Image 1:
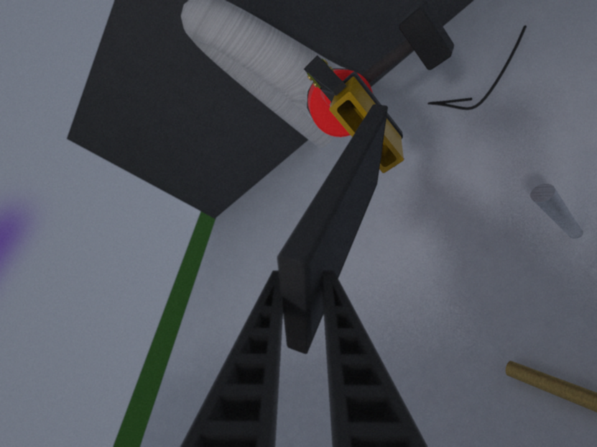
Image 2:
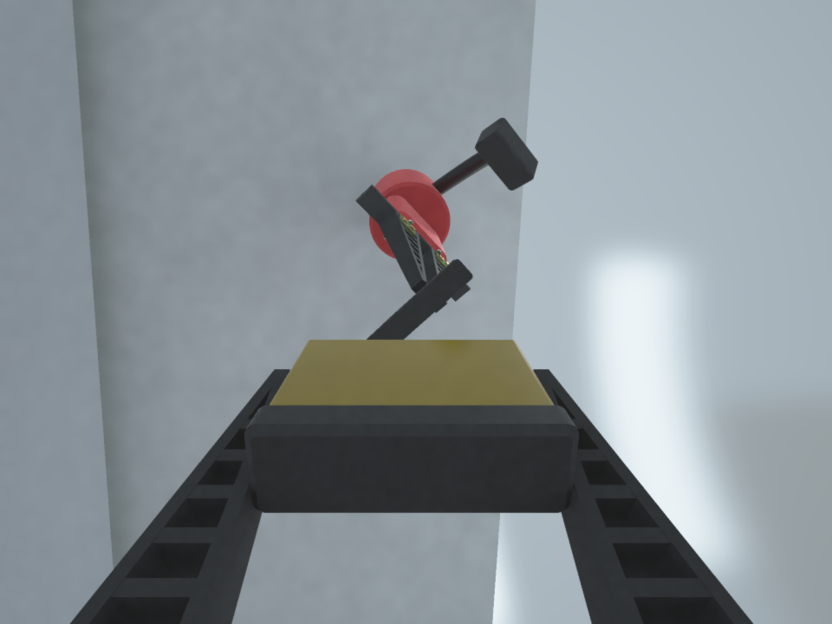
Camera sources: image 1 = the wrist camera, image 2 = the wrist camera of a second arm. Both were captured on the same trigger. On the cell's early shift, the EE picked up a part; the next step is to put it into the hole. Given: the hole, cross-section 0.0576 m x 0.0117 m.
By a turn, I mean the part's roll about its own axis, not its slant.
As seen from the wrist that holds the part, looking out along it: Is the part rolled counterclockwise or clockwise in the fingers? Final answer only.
Counterclockwise

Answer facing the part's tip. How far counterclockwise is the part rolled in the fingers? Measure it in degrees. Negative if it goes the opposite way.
-2

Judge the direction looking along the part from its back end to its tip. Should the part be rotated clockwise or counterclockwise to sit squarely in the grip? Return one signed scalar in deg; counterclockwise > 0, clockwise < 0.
-2
